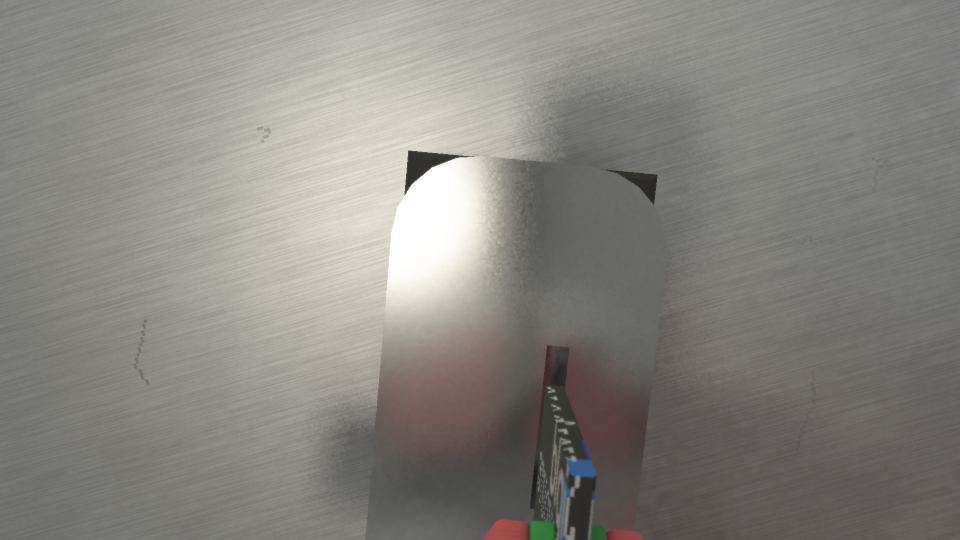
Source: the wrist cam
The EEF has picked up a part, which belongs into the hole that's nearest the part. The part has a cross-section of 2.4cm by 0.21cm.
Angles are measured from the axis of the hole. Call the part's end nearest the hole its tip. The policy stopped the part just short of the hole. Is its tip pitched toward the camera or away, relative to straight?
Its tip is pitched away from the camera.
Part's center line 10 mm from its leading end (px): (550, 516)
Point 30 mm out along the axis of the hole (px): (567, 508)
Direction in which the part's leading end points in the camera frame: [0.03, -0.07, 1.00]
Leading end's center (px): (545, 484)
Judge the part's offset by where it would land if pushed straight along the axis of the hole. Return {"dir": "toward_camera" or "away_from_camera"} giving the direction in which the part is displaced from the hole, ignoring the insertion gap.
{"dir": "toward_camera"}
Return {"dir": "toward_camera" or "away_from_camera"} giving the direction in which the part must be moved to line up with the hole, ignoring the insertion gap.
{"dir": "away_from_camera"}
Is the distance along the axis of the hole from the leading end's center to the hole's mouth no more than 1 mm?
No
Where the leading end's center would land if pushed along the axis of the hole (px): (535, 424)
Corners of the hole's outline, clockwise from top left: (547, 345), (569, 347), (551, 510), (529, 508)
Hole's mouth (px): (549, 428)
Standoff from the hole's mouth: 24.4 mm
